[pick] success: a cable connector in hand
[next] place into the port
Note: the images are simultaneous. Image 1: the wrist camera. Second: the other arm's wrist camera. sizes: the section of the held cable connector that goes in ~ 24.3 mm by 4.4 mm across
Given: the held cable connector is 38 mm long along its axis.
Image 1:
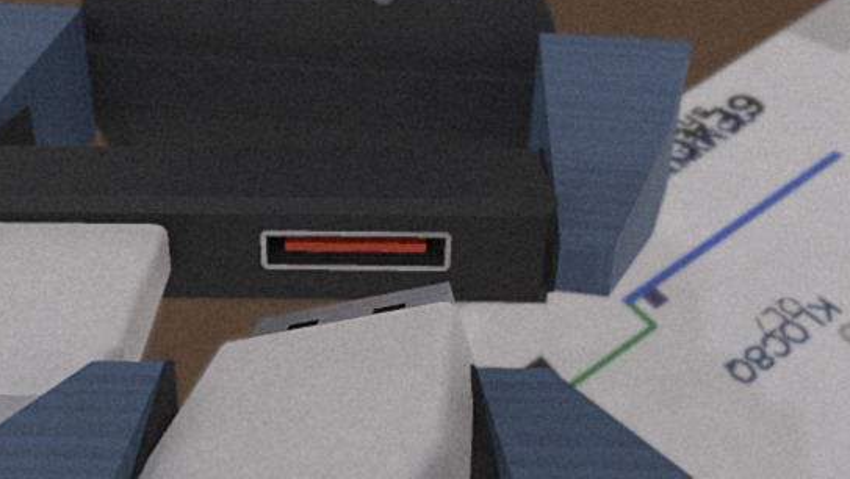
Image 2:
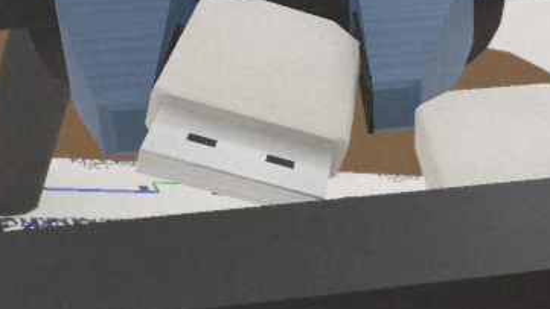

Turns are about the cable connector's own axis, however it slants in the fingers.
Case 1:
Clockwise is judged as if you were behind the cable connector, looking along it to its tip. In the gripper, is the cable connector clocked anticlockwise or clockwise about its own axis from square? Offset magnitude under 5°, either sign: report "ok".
anticlockwise
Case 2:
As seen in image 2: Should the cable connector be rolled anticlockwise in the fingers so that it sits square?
yes
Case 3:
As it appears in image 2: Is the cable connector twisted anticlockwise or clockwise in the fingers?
clockwise
